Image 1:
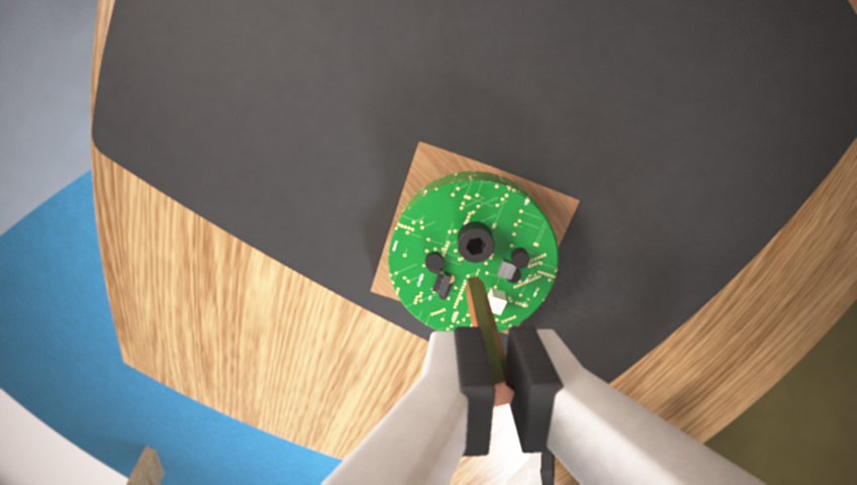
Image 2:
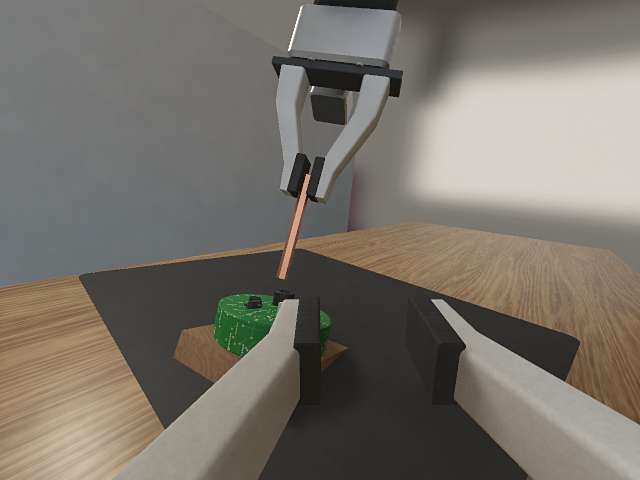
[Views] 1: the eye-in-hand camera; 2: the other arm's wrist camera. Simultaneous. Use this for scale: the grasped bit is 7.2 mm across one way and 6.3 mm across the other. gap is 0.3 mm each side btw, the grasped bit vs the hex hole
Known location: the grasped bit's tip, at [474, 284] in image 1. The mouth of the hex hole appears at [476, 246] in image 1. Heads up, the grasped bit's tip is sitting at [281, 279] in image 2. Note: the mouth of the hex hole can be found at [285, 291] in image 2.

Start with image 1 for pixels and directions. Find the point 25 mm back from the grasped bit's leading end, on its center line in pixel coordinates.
[480, 311]
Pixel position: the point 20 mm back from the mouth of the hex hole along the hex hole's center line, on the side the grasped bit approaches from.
[479, 268]
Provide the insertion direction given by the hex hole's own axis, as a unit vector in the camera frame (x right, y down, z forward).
[0.04, -0.38, 0.92]
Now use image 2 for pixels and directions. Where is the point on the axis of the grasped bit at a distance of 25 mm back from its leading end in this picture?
[291, 242]
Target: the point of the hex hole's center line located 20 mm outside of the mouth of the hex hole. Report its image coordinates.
[290, 263]
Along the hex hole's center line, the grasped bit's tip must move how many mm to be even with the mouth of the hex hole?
9.8 mm
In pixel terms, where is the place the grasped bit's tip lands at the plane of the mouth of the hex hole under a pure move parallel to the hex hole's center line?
[278, 293]
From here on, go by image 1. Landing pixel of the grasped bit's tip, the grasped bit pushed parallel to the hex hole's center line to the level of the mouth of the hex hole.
[473, 273]
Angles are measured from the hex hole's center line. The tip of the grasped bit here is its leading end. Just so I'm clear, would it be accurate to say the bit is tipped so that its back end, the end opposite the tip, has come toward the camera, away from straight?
Yes
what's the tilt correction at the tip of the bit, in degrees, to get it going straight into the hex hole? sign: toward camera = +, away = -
+7°
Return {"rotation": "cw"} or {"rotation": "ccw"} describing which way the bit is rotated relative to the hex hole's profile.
{"rotation": "ccw"}
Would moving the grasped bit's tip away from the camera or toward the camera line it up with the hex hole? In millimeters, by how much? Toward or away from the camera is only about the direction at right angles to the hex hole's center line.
Toward, 11.2 mm
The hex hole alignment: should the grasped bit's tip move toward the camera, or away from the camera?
Toward
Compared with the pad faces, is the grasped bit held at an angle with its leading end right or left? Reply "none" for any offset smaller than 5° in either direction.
none
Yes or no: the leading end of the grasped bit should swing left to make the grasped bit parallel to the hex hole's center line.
No
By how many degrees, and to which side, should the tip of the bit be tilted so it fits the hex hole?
3° to the right
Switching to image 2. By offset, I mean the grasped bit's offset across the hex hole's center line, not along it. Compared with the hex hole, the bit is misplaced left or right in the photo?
Left
